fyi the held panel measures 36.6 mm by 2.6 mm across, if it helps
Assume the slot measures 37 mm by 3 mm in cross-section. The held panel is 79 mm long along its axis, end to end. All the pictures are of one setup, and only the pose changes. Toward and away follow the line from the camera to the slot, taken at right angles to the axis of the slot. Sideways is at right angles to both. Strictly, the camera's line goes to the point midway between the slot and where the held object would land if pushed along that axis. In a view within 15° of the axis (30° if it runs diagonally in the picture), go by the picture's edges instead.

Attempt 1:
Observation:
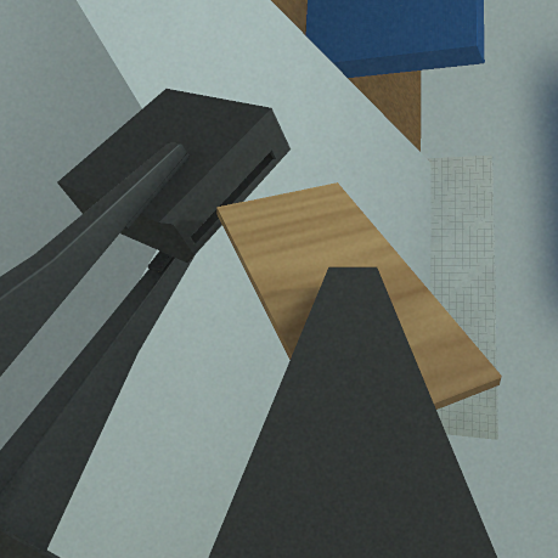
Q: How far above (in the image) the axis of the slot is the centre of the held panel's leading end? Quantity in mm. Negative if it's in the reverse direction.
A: 3.3
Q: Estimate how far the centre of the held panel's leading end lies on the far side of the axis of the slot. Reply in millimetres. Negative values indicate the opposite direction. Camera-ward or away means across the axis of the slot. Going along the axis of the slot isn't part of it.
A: 1.8
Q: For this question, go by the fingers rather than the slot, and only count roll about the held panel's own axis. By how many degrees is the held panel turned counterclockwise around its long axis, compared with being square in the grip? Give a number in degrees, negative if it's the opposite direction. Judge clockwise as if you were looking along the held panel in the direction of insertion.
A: 2

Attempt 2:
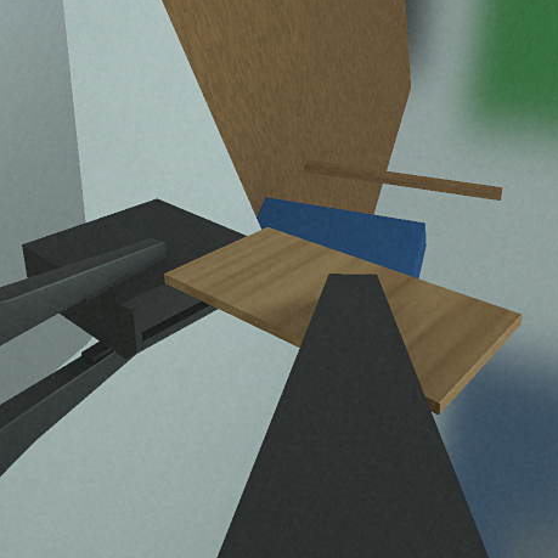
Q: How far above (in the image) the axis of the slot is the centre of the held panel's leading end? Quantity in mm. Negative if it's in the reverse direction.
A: 16.8
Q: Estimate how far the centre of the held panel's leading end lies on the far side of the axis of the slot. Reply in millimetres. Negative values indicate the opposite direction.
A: -15.6
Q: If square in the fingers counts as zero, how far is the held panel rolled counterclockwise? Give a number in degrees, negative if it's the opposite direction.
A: 0

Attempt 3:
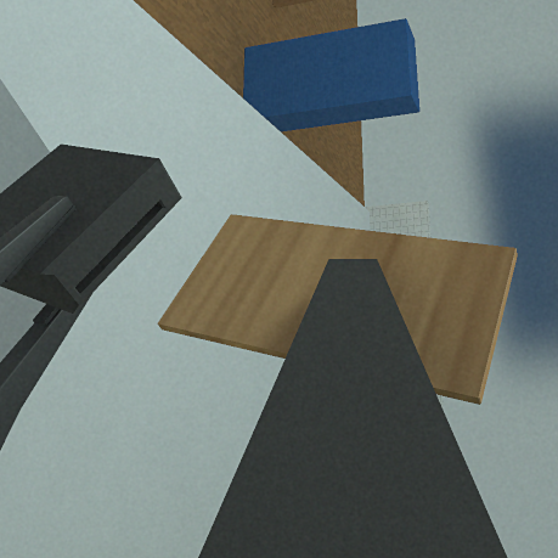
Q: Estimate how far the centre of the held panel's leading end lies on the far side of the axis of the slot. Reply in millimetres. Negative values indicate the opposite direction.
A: -7.8
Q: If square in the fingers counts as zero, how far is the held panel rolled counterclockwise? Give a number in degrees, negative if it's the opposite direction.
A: 26

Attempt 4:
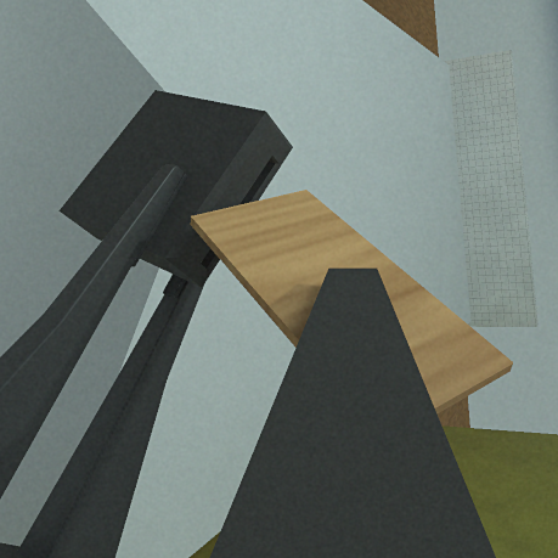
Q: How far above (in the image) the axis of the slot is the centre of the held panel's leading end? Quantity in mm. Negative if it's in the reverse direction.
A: 2.5
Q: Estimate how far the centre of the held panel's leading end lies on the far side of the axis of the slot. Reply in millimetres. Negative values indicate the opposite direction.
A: -1.9
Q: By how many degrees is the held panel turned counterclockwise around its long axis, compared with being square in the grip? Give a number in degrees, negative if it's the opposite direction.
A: -2

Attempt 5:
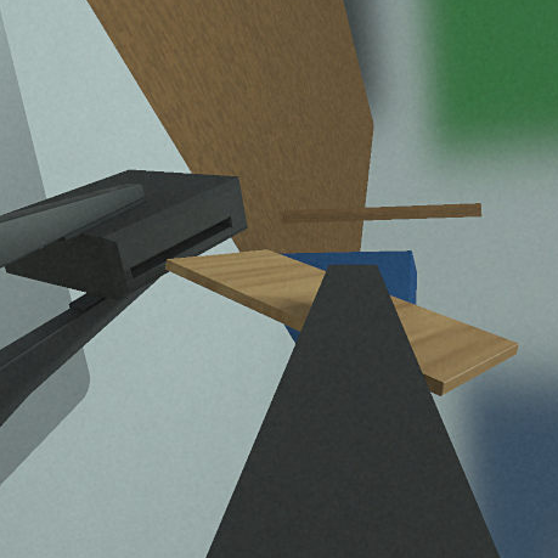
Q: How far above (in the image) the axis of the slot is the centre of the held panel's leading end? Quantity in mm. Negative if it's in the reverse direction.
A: -1.8
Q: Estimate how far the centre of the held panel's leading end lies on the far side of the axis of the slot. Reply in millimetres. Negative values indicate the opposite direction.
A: 2.6
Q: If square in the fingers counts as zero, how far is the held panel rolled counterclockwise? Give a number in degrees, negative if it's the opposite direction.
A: -17

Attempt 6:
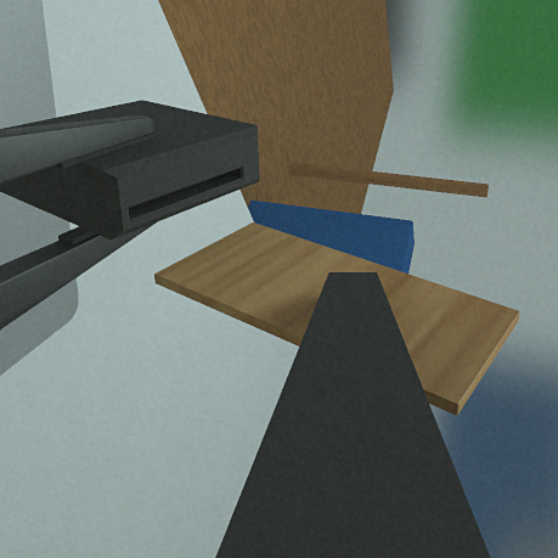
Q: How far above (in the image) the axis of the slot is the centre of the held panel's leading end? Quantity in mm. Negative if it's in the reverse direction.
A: -12.6
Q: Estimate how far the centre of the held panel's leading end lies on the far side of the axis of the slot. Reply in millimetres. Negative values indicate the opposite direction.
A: 10.1
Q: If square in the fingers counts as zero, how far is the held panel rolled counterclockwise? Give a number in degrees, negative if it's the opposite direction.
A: 0

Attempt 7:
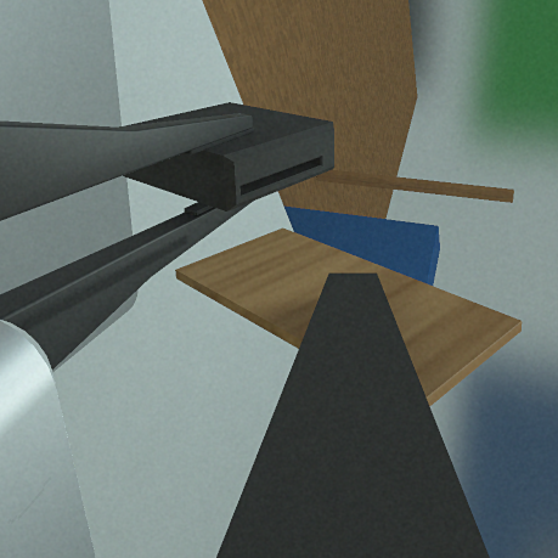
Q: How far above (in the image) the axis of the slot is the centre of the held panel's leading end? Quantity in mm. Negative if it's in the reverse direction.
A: -26.2
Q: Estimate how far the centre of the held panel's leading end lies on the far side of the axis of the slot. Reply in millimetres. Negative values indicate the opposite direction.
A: -20.5
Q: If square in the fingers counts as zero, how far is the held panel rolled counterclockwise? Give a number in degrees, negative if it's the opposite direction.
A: 0

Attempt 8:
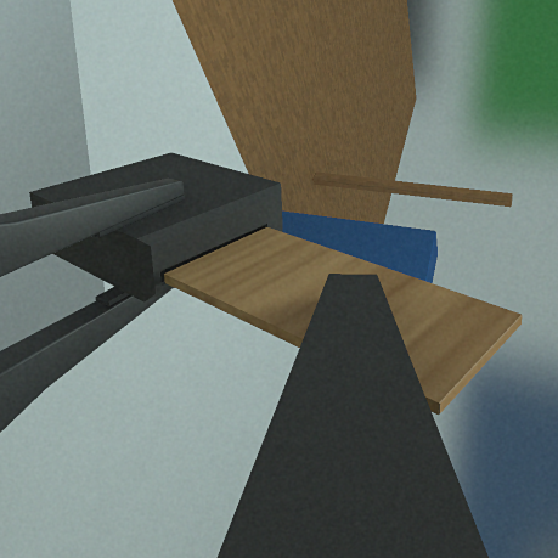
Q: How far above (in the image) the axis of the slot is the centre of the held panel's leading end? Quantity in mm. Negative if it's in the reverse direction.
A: 0.0
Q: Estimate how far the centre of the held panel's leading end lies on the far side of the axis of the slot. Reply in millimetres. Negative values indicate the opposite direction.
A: 0.0
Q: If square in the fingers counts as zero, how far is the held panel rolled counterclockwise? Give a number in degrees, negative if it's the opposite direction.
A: 0
